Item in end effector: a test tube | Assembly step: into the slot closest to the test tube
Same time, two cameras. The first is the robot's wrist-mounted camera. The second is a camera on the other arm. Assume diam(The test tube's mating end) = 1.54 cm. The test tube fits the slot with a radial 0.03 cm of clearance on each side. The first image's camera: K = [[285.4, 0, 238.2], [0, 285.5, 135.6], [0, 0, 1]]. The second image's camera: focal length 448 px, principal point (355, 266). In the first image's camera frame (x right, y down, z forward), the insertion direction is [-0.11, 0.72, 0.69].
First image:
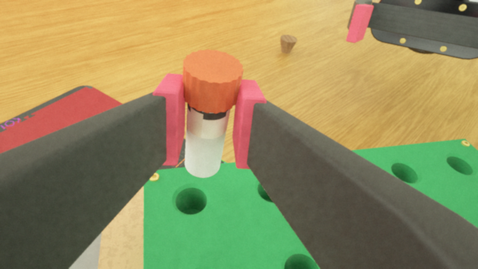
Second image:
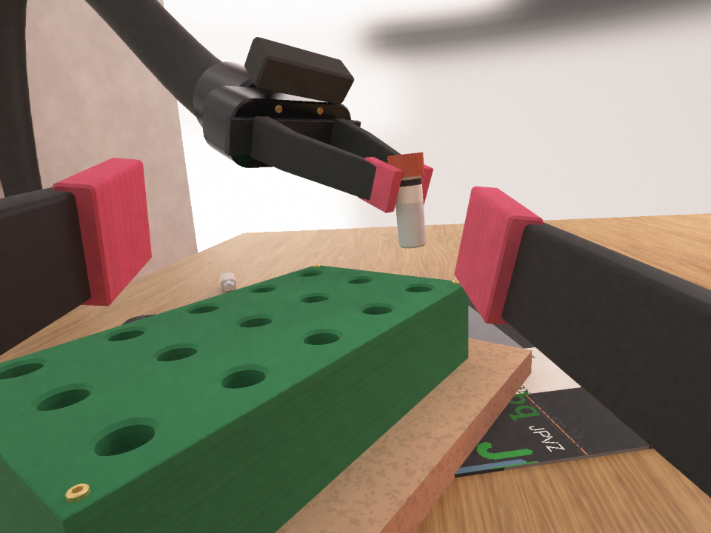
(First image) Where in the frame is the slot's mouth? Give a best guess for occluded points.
(191, 198)
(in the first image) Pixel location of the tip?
(202, 164)
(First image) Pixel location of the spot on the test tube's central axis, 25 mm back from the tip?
(207, 123)
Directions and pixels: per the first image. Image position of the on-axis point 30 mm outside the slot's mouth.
(191, 159)
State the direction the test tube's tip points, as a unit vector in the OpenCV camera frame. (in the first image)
[-0.16, 0.69, 0.70]
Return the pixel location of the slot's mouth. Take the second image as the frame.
(418, 287)
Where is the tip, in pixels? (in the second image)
(412, 245)
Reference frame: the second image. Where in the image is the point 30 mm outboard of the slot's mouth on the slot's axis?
(417, 237)
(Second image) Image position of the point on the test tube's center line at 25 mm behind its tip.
(409, 201)
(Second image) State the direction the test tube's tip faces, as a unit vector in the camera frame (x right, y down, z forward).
[0.11, 0.97, 0.23]
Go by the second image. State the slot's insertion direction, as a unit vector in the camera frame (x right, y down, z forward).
[0.06, 0.97, 0.22]
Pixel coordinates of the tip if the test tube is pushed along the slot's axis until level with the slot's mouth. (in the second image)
(413, 289)
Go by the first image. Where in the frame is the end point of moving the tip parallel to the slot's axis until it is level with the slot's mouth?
(201, 198)
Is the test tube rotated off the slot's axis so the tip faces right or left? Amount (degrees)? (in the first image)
3° left
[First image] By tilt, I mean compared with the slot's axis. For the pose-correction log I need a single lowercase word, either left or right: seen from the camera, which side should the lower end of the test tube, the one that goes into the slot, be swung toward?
right
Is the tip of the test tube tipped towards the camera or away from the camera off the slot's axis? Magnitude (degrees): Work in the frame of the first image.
2° away
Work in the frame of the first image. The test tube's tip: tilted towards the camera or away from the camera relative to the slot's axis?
away
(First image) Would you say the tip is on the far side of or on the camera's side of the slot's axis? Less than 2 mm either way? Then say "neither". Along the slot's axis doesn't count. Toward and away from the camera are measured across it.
neither
